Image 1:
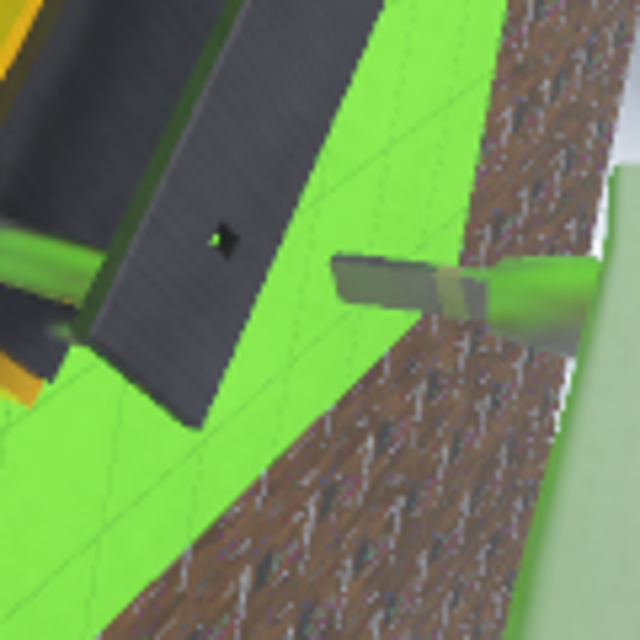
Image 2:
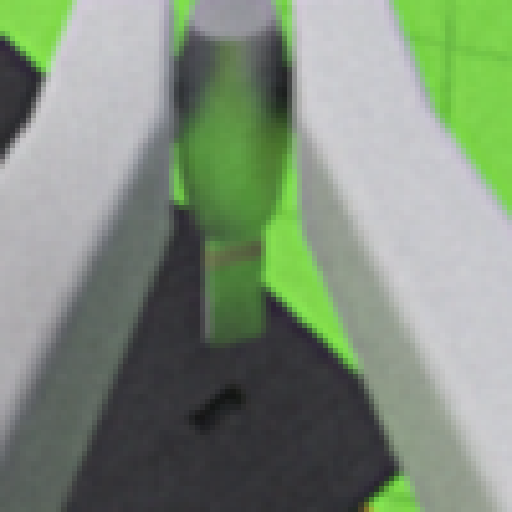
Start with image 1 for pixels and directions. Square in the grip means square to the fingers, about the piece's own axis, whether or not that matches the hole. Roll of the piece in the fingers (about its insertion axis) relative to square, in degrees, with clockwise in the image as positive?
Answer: -16.3°
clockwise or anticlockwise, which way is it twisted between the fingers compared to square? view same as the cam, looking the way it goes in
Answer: anticlockwise
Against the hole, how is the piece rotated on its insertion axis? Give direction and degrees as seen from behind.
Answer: Clockwise 27.5°
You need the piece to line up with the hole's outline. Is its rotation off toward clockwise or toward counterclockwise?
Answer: It's off toward clockwise.
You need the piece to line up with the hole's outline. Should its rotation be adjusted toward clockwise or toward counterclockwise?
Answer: It should be adjusted toward counterclockwise.
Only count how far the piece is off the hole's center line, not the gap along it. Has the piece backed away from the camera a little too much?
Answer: No
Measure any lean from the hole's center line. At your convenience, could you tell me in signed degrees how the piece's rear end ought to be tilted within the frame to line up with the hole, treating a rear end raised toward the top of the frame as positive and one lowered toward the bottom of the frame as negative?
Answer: -8.6°
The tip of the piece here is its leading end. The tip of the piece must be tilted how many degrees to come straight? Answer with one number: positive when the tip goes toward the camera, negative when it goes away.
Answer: +6.7°
